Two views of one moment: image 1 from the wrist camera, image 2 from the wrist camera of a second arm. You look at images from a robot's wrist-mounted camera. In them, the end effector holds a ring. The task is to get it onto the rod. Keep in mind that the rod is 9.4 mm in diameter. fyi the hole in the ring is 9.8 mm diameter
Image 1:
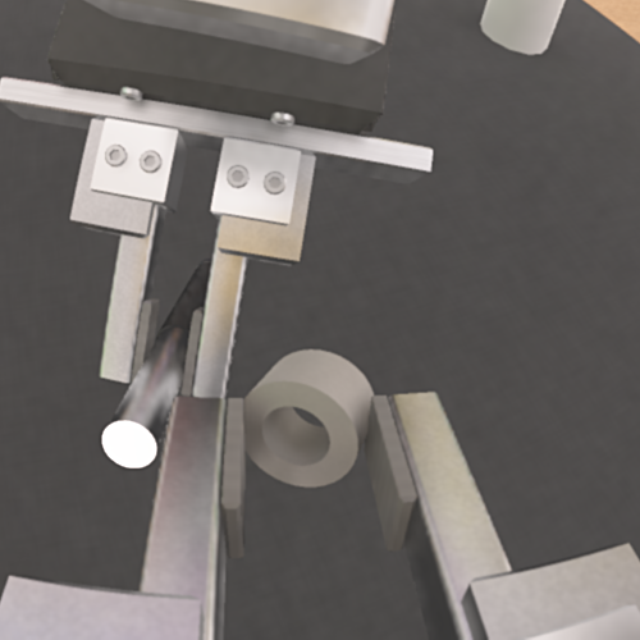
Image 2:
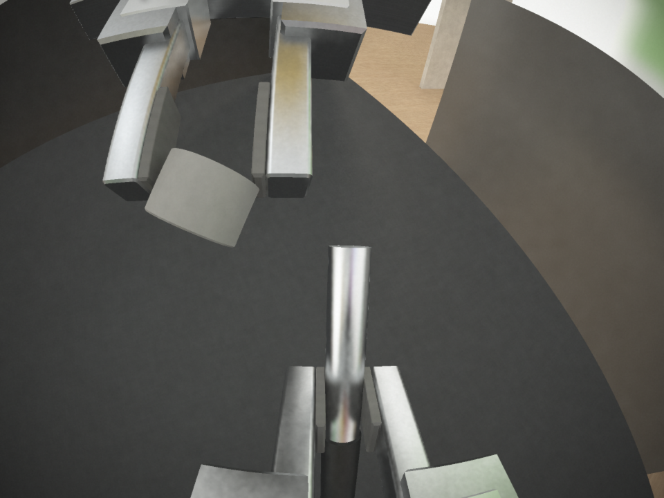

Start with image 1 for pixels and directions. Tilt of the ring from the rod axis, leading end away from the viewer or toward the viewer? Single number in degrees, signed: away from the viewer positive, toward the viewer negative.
-7
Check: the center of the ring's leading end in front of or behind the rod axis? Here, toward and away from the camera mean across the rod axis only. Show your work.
Image 1: leading end at [319, 400], rod at [129, 444]
Image 2: leading end at [189, 228], rod at [349, 246]
Let g be the gap along the axis, d the offset away from image 1's camera, and s the offset to the right in image 1
s ≈ 28.8 mm
In image 1 it looks -17.8 mm out along the axis: 0.57 g + 0.79 d - 0.21 s = -17.8
In image 2 it looks 2.3 mm out along the axis: 1.0 g + 0.05 d = 2.3
Solving: g = 3.2 mm, d = -17.2 mm
Final answer: In front
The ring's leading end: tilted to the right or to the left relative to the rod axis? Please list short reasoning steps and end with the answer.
Leading end at [319, 400]
10 mm back along its center line: [297, 433]
If it were straight, that would be at [325, 432]
The difference has a component of 25.6 px to the left
At about 7.19 px/mm, that's 25.6 / 7.19 = 3.6 mm
Its tail end leans asin(3.6 / 10) = 21° that way, so its leading end points to the right
Final answer: Right
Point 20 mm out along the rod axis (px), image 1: [97, 515]
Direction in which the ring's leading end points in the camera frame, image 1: [0.32, -0.11, 0.94]
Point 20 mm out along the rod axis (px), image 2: [352, 156]
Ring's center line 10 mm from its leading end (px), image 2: [212, 175]
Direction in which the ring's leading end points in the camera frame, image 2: [-0.38, 0.92, -0.06]
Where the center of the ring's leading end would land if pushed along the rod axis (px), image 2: [189, 247]
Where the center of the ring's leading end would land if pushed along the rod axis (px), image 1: [318, 391]
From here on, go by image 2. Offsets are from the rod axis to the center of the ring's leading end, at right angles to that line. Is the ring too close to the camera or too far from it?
Too close
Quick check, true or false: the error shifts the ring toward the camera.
True
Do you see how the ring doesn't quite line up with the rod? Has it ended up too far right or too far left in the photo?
It's ended up too far left.
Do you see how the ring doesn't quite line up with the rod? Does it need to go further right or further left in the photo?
It needs to go further right.
